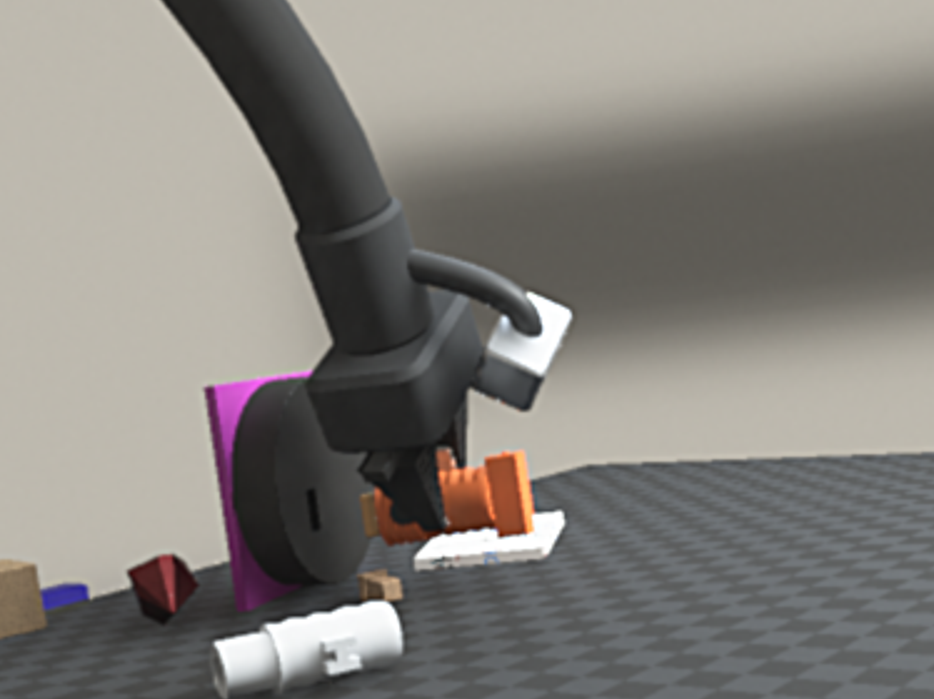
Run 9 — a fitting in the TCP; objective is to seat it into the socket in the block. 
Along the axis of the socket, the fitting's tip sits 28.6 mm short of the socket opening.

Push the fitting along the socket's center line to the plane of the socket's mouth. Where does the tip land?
[316, 519]
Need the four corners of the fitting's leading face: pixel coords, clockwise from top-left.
[359, 496], [366, 494], [373, 535], [365, 537]
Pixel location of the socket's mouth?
[313, 510]
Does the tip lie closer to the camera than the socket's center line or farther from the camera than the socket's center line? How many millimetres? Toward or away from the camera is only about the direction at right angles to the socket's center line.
Unclear from this view: somewhere between 8.0 mm closer and 3.0 mm farther. A closer look or another angle would help.
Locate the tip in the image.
[366, 516]
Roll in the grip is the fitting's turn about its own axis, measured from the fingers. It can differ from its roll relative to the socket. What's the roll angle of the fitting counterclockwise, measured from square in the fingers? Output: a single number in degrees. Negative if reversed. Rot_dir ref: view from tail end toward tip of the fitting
-30
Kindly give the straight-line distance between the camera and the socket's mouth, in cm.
66.4 cm
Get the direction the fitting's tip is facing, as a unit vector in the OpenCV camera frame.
[-0.94, 0.13, 0.32]
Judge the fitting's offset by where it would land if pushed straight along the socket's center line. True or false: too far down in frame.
True
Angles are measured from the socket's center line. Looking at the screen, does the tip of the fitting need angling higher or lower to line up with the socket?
Higher
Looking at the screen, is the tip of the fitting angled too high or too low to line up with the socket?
Too low
